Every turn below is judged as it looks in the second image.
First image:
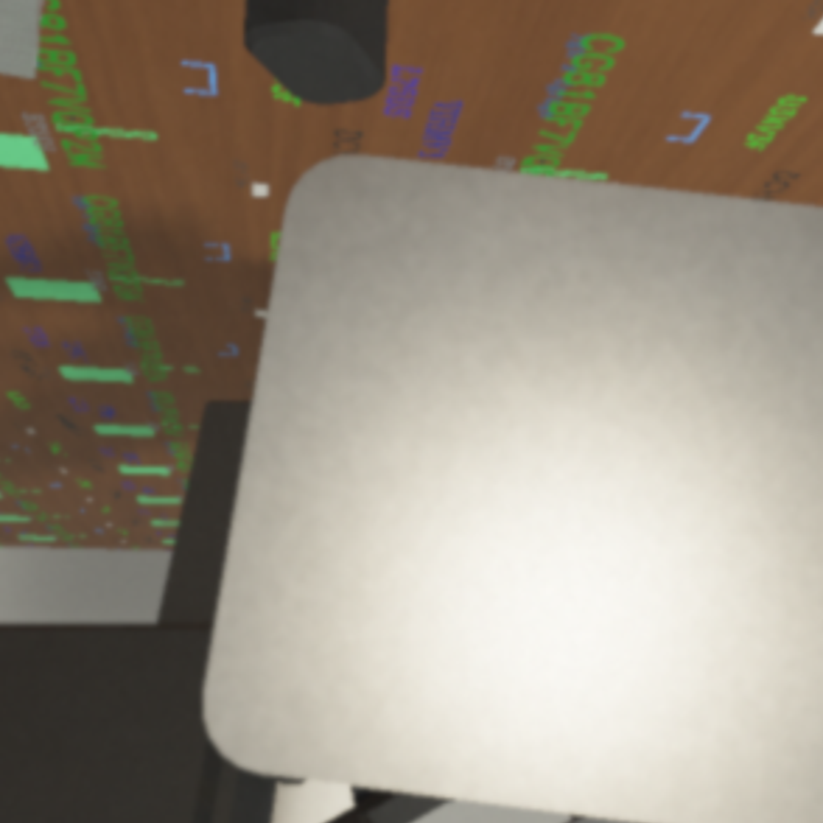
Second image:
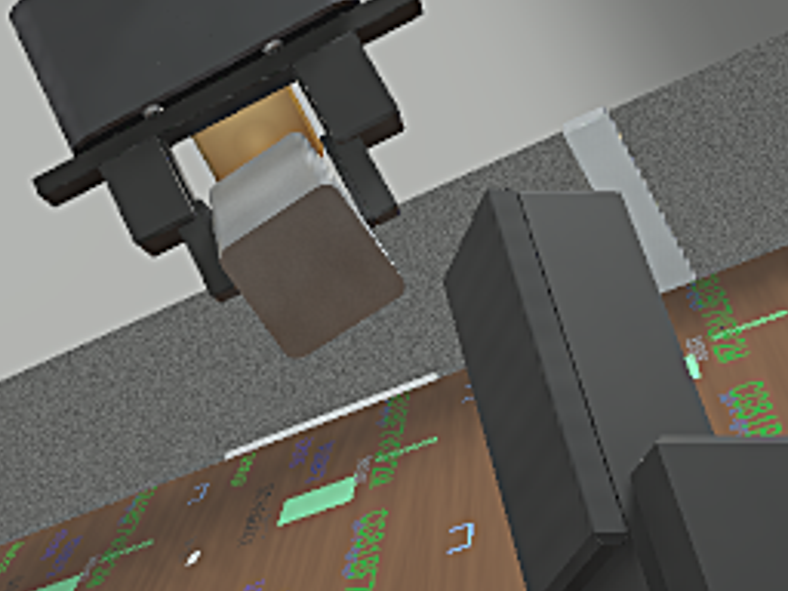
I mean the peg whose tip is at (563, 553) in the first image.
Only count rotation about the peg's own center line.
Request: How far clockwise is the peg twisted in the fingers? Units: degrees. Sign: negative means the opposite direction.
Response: -7.0
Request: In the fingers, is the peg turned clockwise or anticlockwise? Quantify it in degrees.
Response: 7.0° anticlockwise
